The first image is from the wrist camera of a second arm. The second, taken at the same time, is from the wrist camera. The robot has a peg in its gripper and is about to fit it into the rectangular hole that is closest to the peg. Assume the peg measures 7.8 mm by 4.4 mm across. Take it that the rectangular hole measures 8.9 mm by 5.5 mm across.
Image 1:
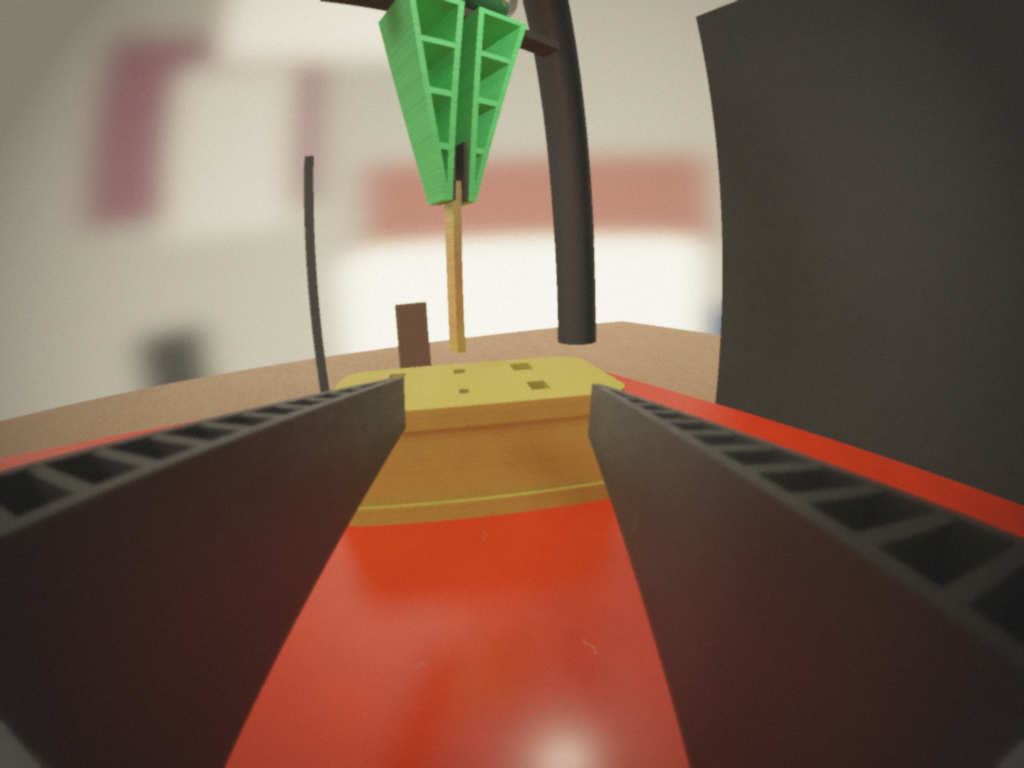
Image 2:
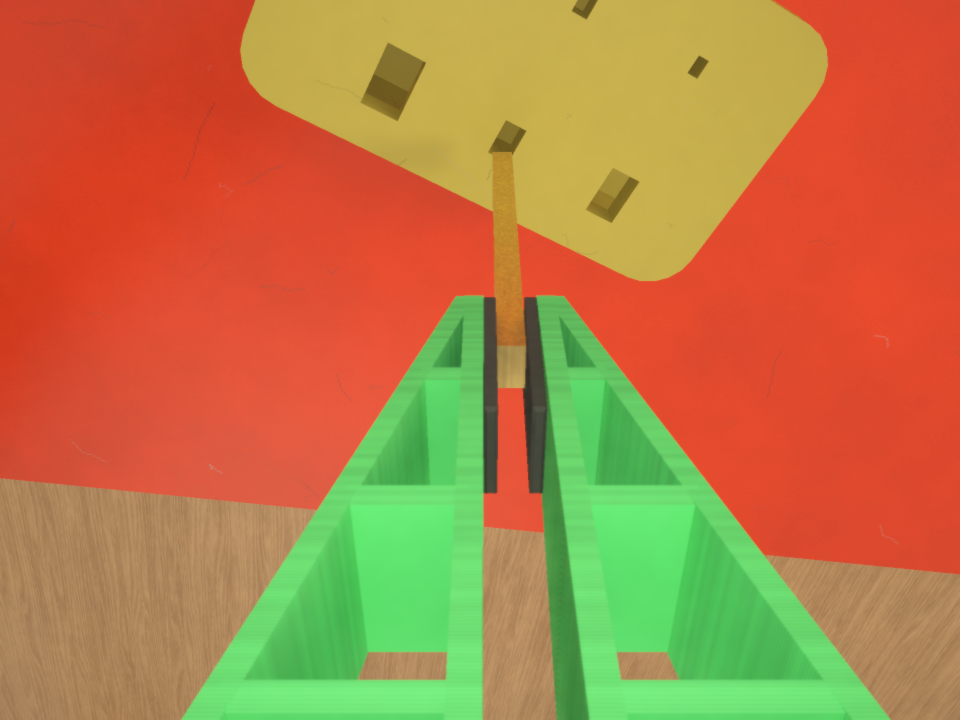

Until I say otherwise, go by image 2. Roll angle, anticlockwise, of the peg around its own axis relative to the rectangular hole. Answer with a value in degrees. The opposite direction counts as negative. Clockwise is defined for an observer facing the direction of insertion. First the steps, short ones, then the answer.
Across its leading end, its midline runs from (492, 168) to (511, 168)
Matched to the rectangular hole, that would run from (493, 163) to (510, 172)
So it's rolled about 28° anticlockwise
Final answer: 28
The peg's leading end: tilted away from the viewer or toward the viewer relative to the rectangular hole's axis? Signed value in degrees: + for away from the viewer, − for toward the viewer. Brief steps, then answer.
If it were straight, the peg would be seen about 23° from end-on
It's seen about 22° from end-on
Its tail end leans 23 - 22 = 1° toward the viewer, so its leading end points away from the viewer
Final answer: 1
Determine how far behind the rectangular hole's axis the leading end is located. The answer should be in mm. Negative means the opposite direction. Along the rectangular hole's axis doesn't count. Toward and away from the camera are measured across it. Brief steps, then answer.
Image 2: leading end at (502, 168), rectangular hole at (507, 141)
Image 1: leading end at (457, 351), rectangular hole at (459, 371)
Let g be the gap along the axis, d the offset away from image 2's camera, and s the offset to the right in image 2
s ≈ -1.7 mm
In image 2 it looks 5.7 mm out along the axis: 0.36 g + 0.93 d + 0.01 s = 5.7
In image 1 it looks 9.4 mm out along the axis: 0.98 g + 0.18 d - 0.13 s = 9.4
Solving: g = 8.9 mm, d = 2.7 mm
Final answer: 2.7
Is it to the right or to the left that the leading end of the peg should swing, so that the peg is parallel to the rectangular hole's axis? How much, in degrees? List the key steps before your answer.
Leading end at (502, 168)
50 mm back along its center line: (506, 274)
If it were straight, that would be at (510, 277)
The difference has a component of 3.2 px to the left
At about 5.56 px/mm, that's 3.2 / 5.56 = 0.6 mm
Its tail end leans asin(0.6 / 50) = 1° that way, so its leading end points to the right
Final answer: Left, 1 degree
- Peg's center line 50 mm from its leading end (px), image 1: (453, 244)
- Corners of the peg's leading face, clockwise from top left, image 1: (449, 351), (457, 349), (465, 351), (457, 353)
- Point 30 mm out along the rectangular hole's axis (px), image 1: (455, 307)
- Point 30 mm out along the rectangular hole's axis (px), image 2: (512, 195)
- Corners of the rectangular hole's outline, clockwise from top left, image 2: (506, 120), (526, 130), (508, 162), (487, 152)
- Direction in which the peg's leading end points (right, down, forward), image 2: [0.00, -0.56, 0.83]
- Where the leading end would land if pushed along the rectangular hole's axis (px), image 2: (500, 153)
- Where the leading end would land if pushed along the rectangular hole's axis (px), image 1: (458, 369)
